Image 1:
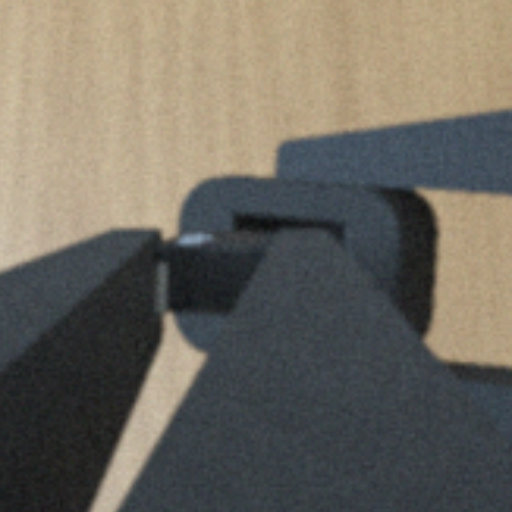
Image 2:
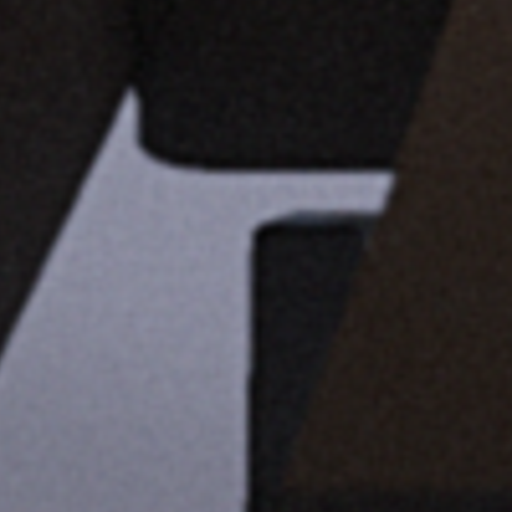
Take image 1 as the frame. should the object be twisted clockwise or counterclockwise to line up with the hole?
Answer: clockwise

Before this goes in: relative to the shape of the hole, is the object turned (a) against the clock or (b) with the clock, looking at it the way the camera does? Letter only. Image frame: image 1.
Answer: a

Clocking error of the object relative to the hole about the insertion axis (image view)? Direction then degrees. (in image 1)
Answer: CCW 3 deg

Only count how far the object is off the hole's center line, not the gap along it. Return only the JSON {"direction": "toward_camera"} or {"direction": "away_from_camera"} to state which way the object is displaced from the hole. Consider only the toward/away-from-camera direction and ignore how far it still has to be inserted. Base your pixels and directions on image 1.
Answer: {"direction": "away_from_camera"}

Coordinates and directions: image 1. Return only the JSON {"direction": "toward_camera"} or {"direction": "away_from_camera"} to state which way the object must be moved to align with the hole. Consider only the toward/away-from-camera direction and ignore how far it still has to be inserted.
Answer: {"direction": "toward_camera"}

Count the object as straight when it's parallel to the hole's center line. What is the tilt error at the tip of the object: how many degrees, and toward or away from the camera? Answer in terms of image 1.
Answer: 16° away from the camera

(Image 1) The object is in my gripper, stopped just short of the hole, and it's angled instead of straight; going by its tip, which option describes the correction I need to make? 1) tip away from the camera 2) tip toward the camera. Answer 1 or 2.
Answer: 2

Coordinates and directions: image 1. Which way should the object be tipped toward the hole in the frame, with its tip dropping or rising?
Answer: dropping

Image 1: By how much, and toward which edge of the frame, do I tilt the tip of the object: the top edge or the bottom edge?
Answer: 3° toward the bottom edge
